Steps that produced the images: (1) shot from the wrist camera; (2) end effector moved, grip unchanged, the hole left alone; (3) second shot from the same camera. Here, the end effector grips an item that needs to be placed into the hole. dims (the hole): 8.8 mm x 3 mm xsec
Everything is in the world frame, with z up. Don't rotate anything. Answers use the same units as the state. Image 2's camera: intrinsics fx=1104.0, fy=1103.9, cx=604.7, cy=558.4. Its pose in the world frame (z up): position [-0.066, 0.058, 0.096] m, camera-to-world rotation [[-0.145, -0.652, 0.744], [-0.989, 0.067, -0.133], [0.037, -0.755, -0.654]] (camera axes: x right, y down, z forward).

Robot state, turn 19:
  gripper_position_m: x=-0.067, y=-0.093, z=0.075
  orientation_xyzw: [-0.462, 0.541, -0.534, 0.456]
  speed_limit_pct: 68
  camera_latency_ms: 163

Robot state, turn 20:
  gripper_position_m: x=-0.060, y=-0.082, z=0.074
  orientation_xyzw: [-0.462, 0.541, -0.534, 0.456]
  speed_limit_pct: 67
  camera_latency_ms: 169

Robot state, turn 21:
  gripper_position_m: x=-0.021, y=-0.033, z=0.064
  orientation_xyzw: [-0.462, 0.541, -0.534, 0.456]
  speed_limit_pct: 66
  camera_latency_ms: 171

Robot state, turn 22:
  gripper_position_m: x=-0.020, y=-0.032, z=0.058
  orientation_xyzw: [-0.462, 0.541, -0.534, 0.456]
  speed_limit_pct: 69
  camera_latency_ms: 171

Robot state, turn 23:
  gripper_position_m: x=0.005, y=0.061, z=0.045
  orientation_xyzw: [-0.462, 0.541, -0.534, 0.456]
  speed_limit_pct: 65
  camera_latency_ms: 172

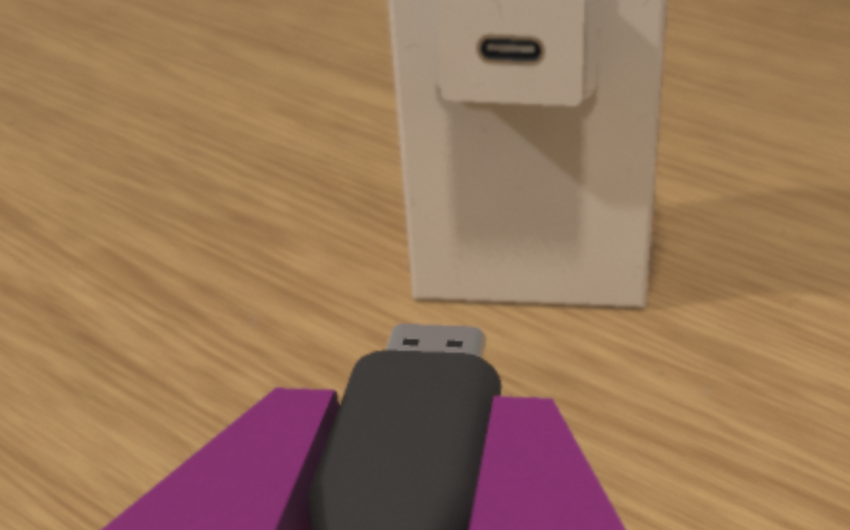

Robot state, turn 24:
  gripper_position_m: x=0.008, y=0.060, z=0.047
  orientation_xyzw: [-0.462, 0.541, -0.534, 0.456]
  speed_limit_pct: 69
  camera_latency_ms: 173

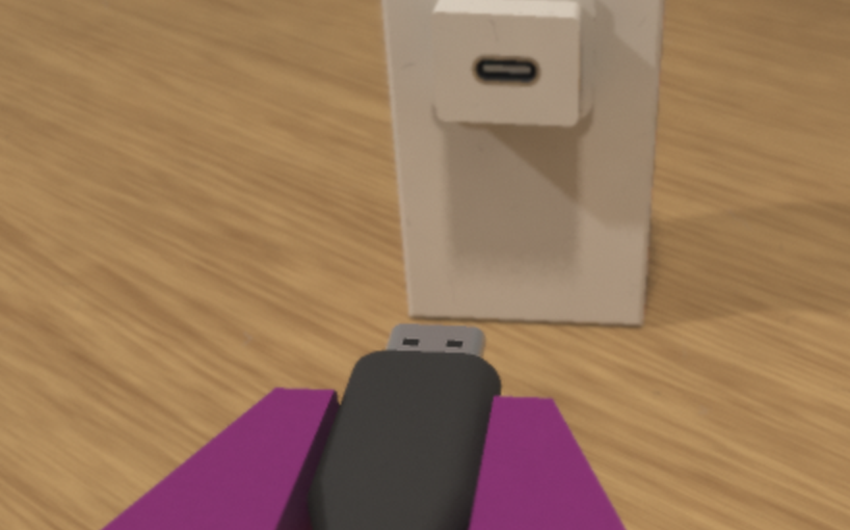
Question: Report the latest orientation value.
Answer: [-0.462, 0.541, -0.534, 0.456]

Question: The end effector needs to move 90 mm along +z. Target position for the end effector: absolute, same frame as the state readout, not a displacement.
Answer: x=0.008, y=0.060, z=0.137

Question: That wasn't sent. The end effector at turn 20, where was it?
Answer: x=-0.060, y=-0.082, z=0.074
